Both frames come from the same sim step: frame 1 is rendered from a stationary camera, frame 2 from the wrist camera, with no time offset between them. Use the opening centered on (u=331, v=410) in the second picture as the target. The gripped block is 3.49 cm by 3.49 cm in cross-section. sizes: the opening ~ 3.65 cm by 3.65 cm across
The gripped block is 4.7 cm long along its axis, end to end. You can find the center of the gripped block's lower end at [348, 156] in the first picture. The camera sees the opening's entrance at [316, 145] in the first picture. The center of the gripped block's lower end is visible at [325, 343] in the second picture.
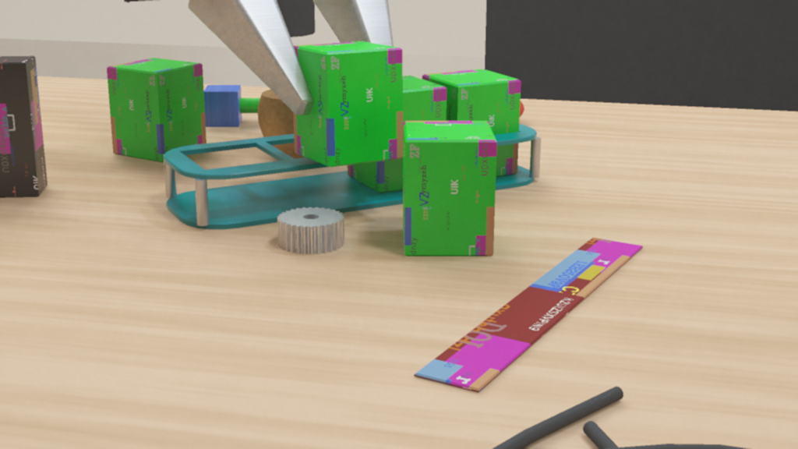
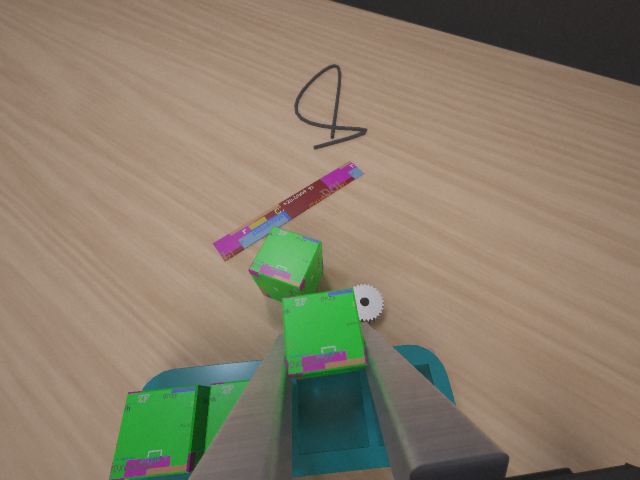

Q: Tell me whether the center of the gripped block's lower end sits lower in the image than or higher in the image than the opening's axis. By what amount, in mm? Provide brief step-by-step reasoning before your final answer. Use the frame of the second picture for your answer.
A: Leading end at [325, 343], opening at [331, 410]
Gap along the axis ≈ 2.9 mm
Pushed straight in, it lands at [325, 344]
Its miss has a component of 65.9 px toward the top of the picture
Scale that way ≈ 1.89 px/mm
Offset = 65.9 / 1.89 = 34.9 mm
Final answer: Higher, 34.9 mm

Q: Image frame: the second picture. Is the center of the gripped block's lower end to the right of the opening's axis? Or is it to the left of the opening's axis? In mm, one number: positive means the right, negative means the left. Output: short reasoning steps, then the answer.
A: Leading end at [325, 343], opening at [331, 410]
Gap along the axis ≈ 2.9 mm
Pushed straight in, it lands at [325, 344]
Its miss has a component of 5.2 px to the left
Scale that way ≈ 1.72 px/mm
Offset = 5.2 / 1.72 = 3.0 mm
Final answer: -3.0

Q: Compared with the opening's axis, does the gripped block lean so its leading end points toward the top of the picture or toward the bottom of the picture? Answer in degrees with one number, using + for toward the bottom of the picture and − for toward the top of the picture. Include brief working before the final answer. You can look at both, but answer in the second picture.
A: Leading end at [325, 343]
30 mm back along its center line: [323, 335]
If it were straight, that would be at [324, 332]
The difference has a component of 3.1 px toward the bottom of the picture
At about 2.01 px/mm, that's 3.1 / 2.01 = 1.5 mm
Its tail end leans asin(1.5 / 30) = 3° that way, so its leading end points toward the top of the picture
Final answer: -3
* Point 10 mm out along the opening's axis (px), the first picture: [316, 124]
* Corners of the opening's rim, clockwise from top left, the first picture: [264, 141], [336, 133], [369, 149], [294, 158]
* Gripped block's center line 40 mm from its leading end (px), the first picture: [346, 63]
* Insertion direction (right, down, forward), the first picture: [0.00, 0.95, 0.30]
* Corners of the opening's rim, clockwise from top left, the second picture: [296, 377], [358, 371], [369, 447], [299, 454]
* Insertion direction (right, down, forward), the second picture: [0.03, 0.49, 0.87]
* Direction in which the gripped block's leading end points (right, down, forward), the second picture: [0.03, 0.44, 0.90]
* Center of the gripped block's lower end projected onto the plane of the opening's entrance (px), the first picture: [348, 162]

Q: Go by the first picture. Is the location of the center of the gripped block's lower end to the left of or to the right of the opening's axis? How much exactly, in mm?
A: Right, 14.1 mm

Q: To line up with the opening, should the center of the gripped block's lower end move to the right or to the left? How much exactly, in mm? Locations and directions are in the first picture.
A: Left, 14.1 mm

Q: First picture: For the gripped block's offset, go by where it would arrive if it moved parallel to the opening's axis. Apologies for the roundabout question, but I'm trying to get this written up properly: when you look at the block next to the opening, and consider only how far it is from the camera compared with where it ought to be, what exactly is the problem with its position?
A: It's too close to the camera

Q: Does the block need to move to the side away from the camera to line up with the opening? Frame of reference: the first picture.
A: Yes
